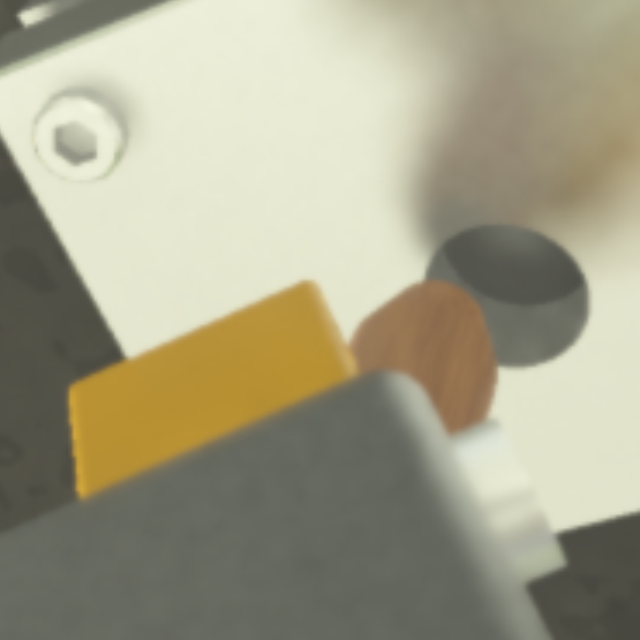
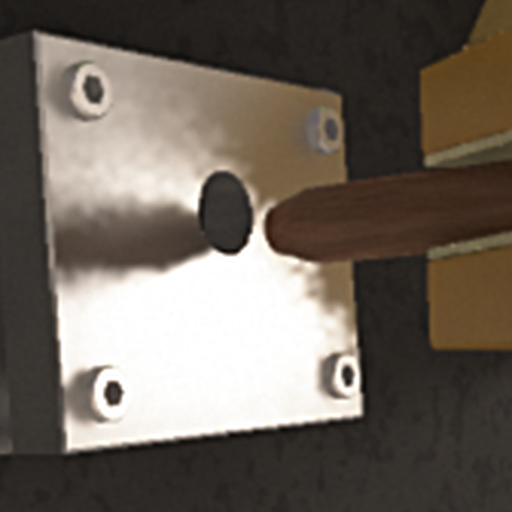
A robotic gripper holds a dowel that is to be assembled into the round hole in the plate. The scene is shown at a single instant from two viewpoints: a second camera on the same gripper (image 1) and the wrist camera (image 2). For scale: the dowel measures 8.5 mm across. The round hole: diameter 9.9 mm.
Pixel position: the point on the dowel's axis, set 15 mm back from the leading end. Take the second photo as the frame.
(392, 216)
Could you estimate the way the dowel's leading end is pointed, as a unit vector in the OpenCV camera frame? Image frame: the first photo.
[0.33, -0.40, 0.86]
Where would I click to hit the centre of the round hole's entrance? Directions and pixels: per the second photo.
(226, 213)
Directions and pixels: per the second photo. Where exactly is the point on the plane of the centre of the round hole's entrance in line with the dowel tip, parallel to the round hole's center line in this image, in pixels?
(242, 235)
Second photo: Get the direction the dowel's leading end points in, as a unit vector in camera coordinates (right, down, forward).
[-0.81, 0.04, 0.58]
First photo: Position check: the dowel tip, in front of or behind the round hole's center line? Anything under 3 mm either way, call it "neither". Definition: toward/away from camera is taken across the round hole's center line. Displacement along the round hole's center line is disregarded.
neither
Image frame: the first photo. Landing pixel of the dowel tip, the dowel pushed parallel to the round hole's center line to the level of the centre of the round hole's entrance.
(449, 277)
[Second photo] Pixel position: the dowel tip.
(277, 230)
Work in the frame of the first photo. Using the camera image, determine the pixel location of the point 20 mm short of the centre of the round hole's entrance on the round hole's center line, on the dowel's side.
(460, 488)
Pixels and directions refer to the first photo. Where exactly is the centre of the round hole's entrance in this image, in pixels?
(505, 297)
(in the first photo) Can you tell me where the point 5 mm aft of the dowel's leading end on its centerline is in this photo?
(422, 366)
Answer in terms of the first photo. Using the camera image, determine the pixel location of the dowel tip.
(437, 321)
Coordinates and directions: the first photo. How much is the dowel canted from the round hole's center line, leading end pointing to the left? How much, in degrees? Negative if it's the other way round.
-1.5
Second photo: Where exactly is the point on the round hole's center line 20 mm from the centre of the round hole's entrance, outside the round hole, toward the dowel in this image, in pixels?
(374, 190)
